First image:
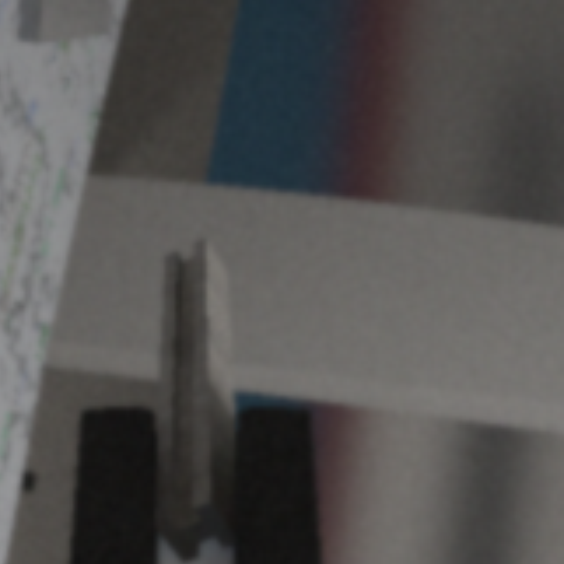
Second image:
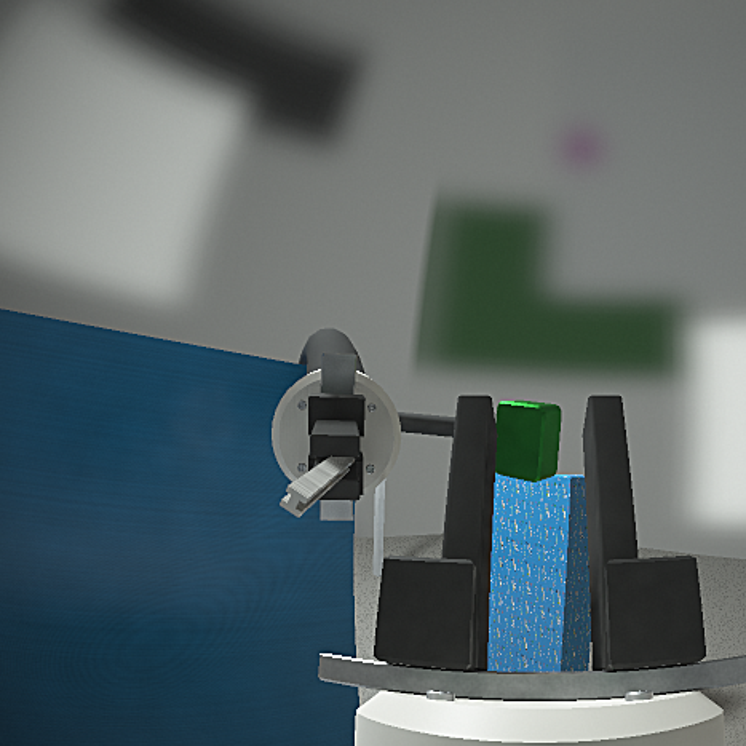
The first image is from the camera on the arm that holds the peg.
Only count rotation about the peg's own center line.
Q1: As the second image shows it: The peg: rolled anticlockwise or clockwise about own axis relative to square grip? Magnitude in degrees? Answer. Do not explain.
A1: Clockwise, 28°
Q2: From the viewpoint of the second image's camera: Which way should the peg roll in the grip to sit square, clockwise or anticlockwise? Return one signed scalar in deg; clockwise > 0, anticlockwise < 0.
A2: -28
